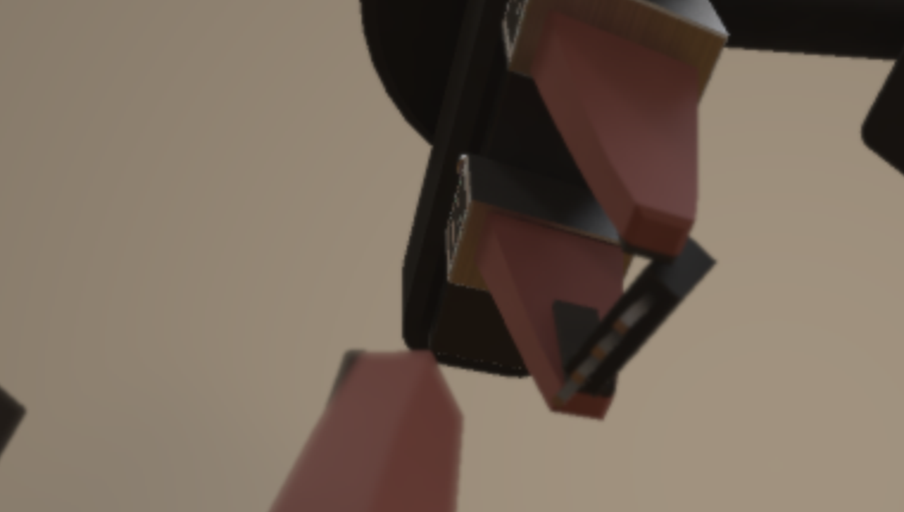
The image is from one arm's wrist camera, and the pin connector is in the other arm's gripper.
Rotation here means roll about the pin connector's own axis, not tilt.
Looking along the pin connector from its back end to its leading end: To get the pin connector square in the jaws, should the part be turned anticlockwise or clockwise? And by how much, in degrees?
Clockwise, 14 deg

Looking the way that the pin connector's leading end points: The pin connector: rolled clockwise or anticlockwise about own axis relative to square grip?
Anticlockwise

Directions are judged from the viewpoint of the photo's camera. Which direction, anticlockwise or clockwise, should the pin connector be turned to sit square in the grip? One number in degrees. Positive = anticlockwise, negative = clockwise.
14

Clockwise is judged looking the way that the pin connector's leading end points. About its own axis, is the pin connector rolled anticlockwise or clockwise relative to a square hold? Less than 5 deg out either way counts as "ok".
Anticlockwise
